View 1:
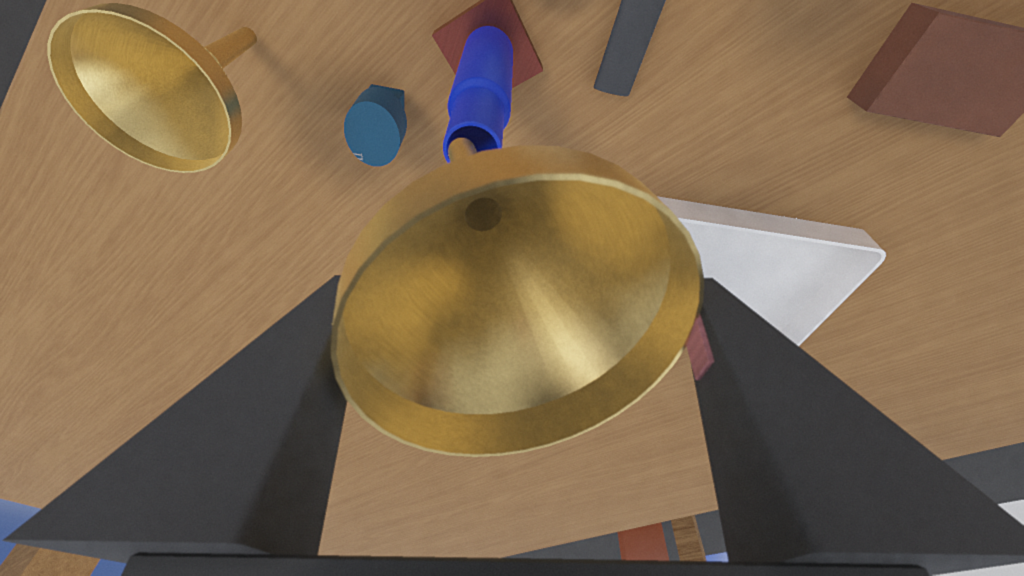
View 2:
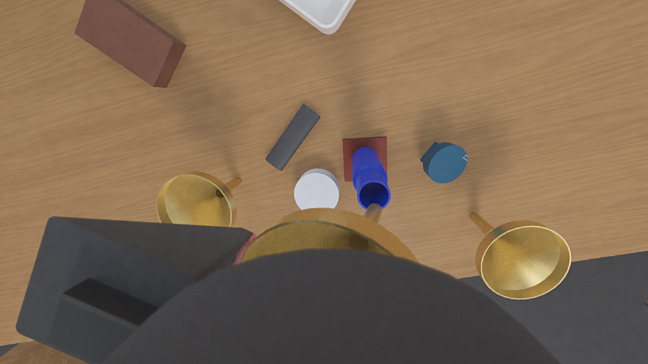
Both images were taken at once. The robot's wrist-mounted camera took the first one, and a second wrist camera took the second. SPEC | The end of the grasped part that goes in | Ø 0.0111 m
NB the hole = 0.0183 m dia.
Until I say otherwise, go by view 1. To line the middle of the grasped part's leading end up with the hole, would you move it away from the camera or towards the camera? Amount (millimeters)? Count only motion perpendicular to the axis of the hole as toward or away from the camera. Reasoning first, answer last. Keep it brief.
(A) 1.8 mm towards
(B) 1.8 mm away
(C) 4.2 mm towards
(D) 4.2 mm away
View 1: tip at (461, 151), hole at (472, 150)
View 2: tip at (374, 210), hole at (373, 196)
Let g be the gap along the axis, d the offset away from view 1's camera, and s the offset to the right in view 1
s ≈ -3.5 mm
In view 1 it looks 0.8 mm out along the axis: 0.46 g + 0.89 d + 0.02 s = 0.8
In view 2 it looks 8.4 mm out along the axis: 0.34 g - 0.55 d - 0.76 s = 8.4
Solving: g = 10.1 mm, d = -4.2 mm
=> D
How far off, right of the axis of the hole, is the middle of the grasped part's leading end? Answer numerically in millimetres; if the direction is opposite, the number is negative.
-3.5
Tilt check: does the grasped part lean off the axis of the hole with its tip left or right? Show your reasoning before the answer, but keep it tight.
Tip at (461, 151)
50 mm back along its center line: (488, 227)
If it were straight, that would be at (441, 247)
The difference has a component of 41.2 px right
At about 4.15 px/mm, that's 41.2 / 4.15 = 9.9 mm
Its rear end leans asin(9.9 / 50) = 11° that way, so its tip points left
=> Left
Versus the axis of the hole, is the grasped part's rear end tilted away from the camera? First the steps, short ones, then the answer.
Tip at (461, 151)
50 mm back along its center line: (488, 227)
If it were straight, that would be at (441, 247)
The difference has a component of 24.4 px towards the camera
At about 3.26 px/mm, that's 24.4 / 3.26 = 7.5 mm
Its rear end leans asin(7.5 / 50) = 9° that way, so its tip points away from the camera
=> No
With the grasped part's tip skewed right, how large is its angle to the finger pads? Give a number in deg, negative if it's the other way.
-13
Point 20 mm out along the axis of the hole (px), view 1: (467, 180)
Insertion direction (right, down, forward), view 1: [0.01, -0.69, 0.72]
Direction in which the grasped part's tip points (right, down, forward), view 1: [-0.21, -0.60, 0.77]
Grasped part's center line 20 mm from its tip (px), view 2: (368, 223)
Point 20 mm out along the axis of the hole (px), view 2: (376, 208)
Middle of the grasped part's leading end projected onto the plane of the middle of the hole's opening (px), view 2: (373, 204)
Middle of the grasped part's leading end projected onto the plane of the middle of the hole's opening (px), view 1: (464, 137)
